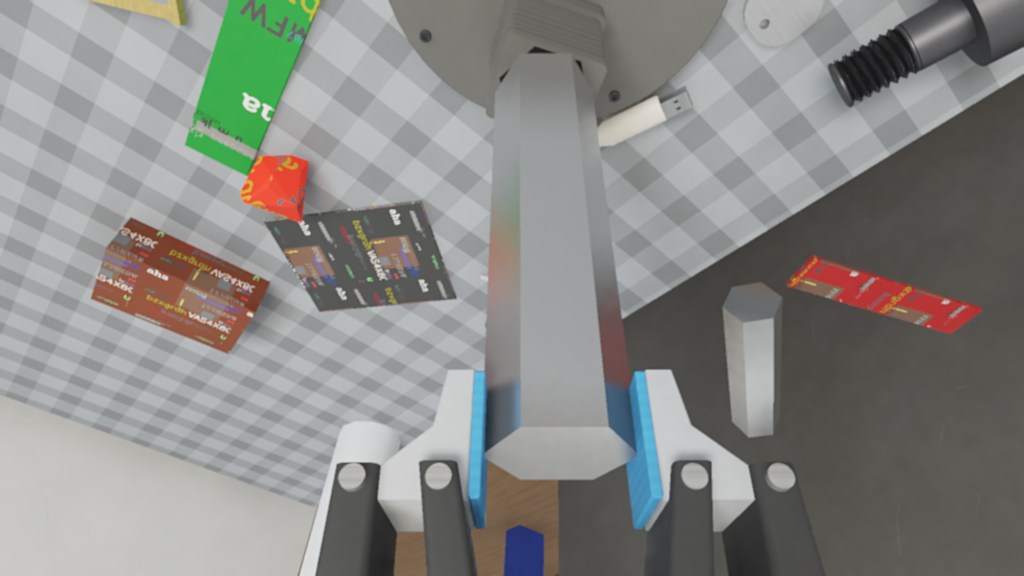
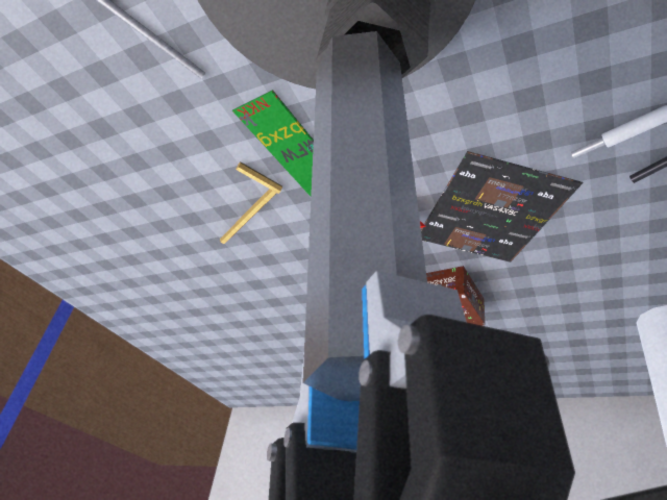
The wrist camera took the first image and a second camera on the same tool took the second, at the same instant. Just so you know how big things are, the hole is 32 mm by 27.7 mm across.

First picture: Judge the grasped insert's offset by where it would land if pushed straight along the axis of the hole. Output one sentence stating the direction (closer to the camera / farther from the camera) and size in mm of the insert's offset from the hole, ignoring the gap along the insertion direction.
The insert is 4.3 mm closer to the camera.
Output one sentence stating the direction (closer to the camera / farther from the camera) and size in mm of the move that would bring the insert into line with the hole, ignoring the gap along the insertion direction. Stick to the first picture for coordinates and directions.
Move it 4.3 mm farther from the camera.
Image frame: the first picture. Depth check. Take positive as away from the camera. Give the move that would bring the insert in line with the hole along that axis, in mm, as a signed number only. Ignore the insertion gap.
+4.3
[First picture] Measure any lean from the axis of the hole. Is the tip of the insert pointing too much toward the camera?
Yes
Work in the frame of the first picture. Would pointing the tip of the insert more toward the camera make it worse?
Yes
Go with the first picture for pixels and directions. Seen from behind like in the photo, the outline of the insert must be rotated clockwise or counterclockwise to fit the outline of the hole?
clockwise
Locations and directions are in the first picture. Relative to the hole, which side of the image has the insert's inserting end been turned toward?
Left
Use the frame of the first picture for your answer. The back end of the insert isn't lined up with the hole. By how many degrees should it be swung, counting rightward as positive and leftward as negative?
-2°
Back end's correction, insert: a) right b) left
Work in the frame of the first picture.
b
